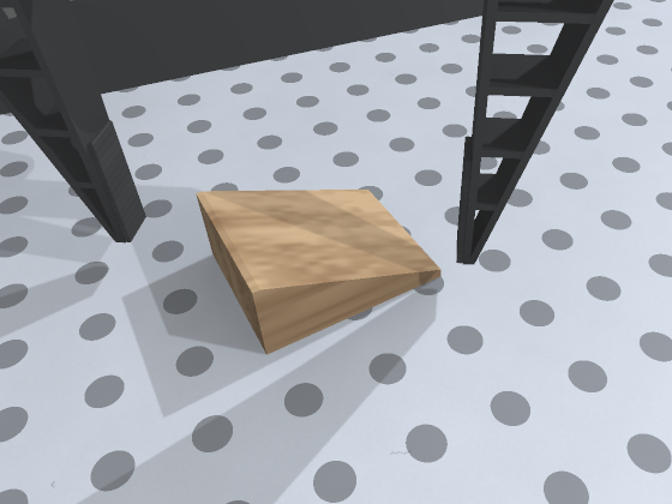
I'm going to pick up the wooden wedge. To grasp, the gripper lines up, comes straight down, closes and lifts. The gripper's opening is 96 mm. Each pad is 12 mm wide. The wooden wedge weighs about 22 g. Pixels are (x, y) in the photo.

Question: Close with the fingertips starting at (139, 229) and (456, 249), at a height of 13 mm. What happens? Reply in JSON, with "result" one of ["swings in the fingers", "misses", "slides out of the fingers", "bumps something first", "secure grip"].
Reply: {"result": "slides out of the fingers"}
